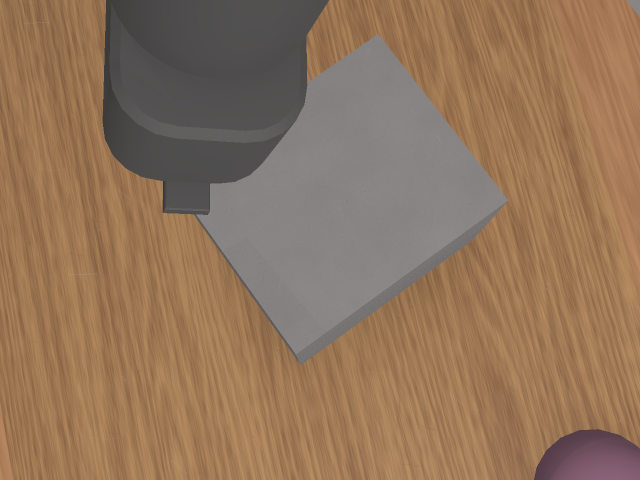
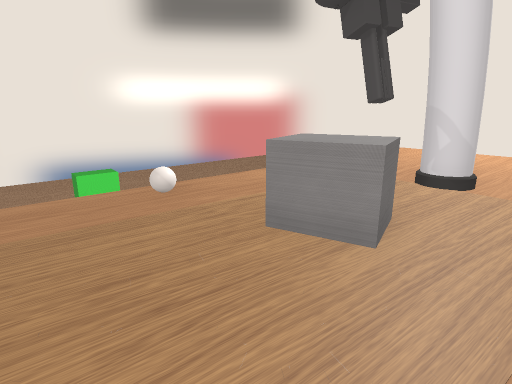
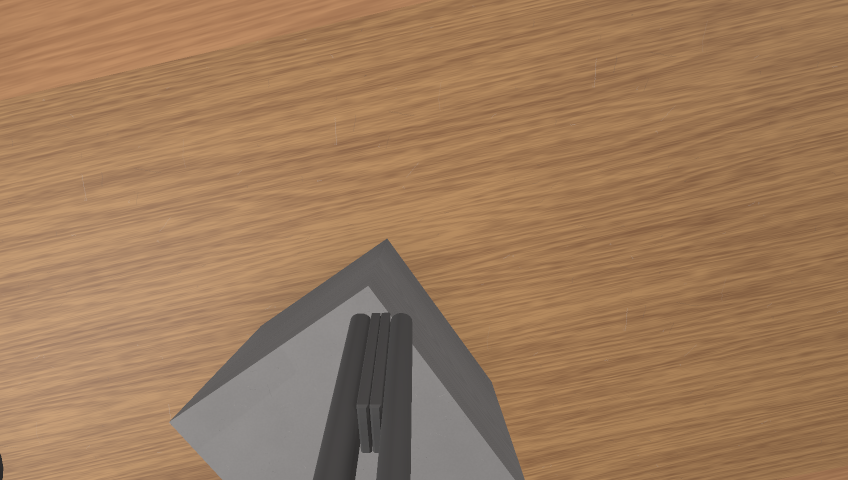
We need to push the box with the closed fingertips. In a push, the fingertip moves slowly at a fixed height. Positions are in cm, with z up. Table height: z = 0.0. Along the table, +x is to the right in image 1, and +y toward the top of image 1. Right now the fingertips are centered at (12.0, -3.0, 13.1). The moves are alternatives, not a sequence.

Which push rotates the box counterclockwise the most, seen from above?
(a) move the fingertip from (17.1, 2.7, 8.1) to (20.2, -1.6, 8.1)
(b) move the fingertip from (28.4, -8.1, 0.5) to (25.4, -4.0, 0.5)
(b)

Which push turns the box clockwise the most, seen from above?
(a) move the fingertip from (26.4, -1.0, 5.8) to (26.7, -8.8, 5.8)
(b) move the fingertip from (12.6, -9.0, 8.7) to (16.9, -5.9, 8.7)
(a)

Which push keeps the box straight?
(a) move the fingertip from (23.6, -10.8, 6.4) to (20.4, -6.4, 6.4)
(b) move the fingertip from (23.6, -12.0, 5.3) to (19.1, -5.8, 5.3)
(a)
